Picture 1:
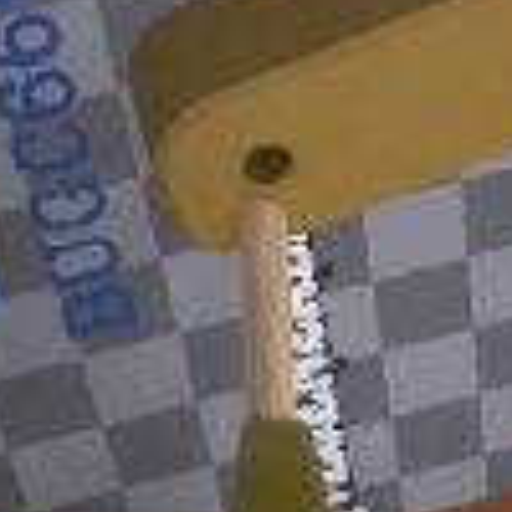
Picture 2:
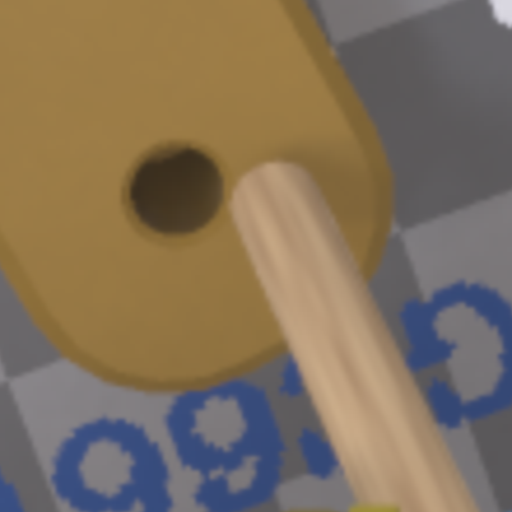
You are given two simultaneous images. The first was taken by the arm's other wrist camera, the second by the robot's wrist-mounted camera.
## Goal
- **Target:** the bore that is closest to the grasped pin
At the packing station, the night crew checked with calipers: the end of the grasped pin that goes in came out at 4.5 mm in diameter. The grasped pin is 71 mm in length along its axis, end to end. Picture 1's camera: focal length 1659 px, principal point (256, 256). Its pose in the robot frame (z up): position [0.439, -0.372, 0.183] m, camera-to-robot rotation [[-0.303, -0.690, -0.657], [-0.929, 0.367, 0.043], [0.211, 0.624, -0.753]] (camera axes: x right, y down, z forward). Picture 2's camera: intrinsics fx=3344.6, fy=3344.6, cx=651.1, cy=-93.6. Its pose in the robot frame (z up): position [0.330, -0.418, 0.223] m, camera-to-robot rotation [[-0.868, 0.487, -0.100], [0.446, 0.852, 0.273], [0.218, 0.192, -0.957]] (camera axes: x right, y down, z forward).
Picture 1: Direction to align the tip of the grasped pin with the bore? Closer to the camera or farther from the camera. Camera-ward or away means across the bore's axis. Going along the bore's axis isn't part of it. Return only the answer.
Closer
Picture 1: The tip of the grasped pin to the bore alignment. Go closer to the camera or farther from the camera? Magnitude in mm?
Closer, 4.2 mm
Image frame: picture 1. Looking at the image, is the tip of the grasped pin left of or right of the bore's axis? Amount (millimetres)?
Left, 2.1 mm
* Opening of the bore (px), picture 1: (268, 168)
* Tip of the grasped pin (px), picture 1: (263, 220)
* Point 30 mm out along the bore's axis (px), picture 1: (347, 381)
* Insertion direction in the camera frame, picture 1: [-0.21, -0.62, 0.75]
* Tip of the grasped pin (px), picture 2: (275, 202)
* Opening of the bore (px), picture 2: (178, 193)
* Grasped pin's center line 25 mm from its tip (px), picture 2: (391, 451)
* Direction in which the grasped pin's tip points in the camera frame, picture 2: [-0.30, -0.36, 0.88]
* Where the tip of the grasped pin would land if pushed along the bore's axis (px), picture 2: (270, 191)
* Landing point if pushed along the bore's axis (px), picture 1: (259, 207)
